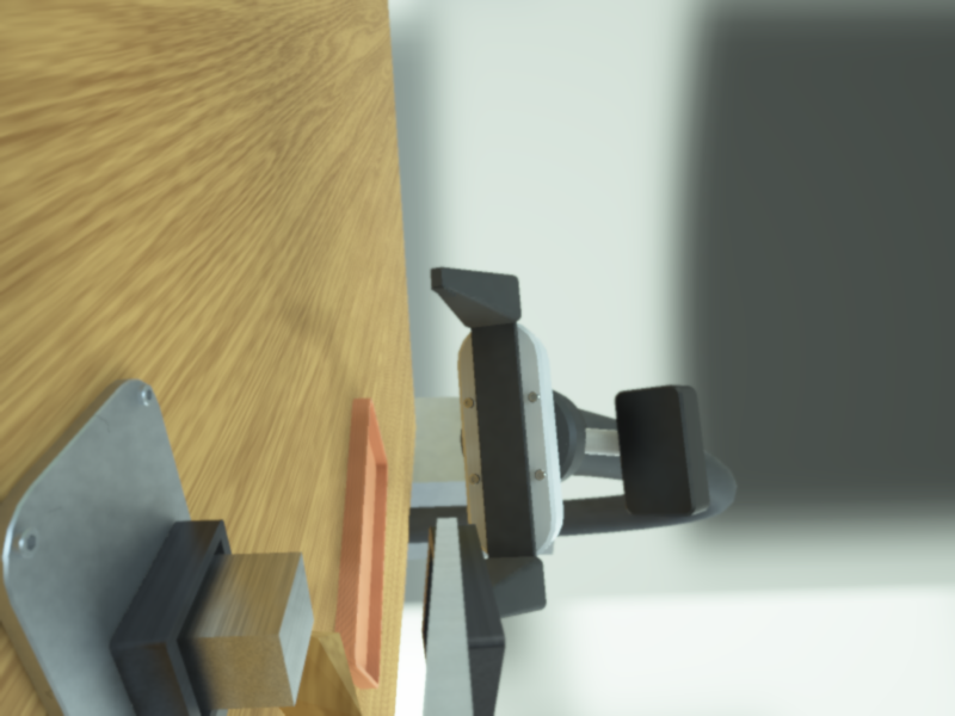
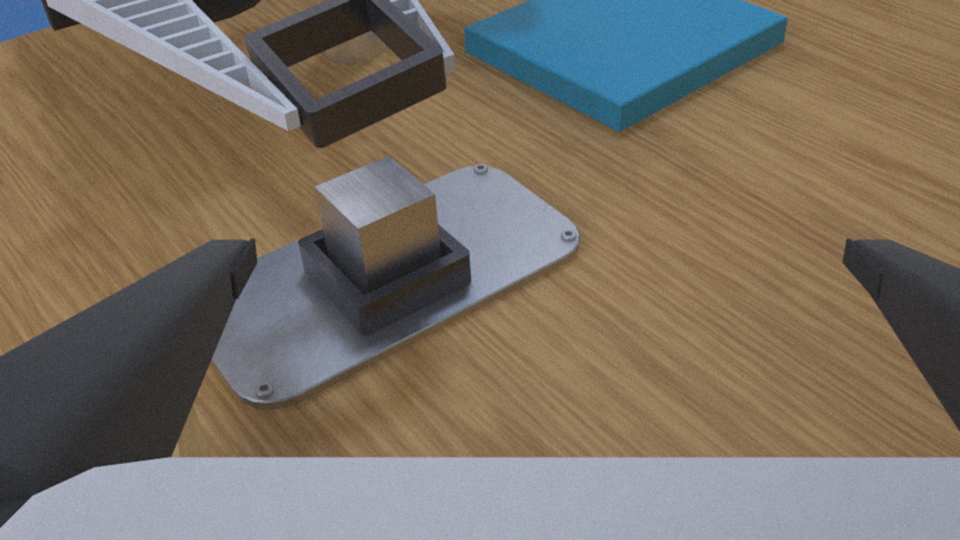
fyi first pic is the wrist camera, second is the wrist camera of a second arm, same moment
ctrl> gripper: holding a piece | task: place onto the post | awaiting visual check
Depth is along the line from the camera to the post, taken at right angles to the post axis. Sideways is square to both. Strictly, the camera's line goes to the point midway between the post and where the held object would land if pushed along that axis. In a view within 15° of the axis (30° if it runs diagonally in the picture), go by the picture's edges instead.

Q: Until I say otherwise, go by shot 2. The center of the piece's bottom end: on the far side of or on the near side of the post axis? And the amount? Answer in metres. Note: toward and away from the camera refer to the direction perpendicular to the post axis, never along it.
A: Far side, 0.003 m

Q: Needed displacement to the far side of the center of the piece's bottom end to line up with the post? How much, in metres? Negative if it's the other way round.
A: -0.003

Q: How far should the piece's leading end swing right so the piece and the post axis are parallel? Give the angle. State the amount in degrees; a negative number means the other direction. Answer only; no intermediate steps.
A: -2.5

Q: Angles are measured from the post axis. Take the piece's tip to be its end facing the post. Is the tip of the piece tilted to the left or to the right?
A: The tip is tilted to the right.

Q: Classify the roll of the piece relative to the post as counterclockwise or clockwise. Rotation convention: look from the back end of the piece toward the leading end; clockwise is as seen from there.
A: Clockwise

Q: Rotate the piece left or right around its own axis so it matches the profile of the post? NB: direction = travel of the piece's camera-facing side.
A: Right

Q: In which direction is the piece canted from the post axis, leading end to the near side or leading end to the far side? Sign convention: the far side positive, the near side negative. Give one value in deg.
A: 9.6

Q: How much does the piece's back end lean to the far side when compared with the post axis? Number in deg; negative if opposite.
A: -9.6

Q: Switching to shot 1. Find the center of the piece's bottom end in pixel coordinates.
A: (433, 637)

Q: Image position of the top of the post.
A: (298, 626)

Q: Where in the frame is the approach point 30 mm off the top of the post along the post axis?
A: (440, 621)

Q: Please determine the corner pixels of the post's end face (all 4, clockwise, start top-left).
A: (301, 551), (313, 620), (294, 706), (279, 634)

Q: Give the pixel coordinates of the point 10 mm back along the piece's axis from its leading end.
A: (480, 633)

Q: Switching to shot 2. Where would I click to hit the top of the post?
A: (374, 190)

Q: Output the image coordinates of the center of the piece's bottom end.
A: (349, 80)

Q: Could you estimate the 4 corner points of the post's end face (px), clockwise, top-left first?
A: (314, 186), (388, 155), (435, 194), (358, 228)

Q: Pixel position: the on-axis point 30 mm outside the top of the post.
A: (358, 80)

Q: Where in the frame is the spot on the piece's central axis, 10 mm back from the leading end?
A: (341, 44)

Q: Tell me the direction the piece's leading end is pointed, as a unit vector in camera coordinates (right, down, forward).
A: [0.06, 0.63, 0.77]

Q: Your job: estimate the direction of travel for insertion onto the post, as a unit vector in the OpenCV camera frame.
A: [0.05, 0.76, 0.65]

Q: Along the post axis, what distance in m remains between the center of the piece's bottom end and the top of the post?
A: 0.028 m

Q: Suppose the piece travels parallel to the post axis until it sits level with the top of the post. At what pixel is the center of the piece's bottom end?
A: (365, 184)

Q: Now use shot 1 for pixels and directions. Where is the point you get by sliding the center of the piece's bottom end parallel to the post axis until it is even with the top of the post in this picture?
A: (294, 642)

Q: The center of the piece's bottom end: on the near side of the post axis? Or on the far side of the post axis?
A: Near side

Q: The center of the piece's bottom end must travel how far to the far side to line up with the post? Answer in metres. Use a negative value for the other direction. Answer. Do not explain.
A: 0.002
